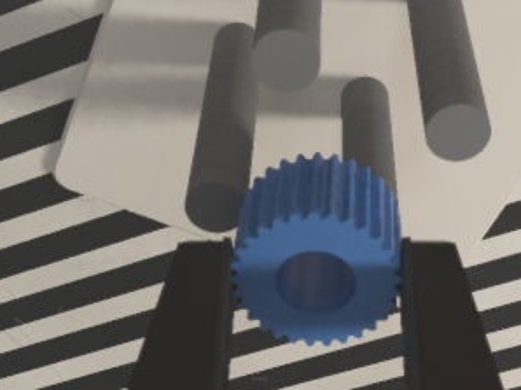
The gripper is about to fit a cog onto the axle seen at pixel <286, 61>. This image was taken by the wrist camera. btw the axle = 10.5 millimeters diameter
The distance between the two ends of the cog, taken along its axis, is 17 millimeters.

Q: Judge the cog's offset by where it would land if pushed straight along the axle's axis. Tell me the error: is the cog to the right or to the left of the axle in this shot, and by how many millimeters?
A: To the right, 6.2 millimeters
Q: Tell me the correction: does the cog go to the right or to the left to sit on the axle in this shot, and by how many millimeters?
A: To the left, 6.2 millimeters
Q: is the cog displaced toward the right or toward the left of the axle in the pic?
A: toward the right
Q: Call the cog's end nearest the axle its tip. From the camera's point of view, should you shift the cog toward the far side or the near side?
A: The near side
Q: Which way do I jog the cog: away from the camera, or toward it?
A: toward
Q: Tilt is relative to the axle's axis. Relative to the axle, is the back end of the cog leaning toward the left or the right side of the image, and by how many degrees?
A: Toward the left side, 2 degrees
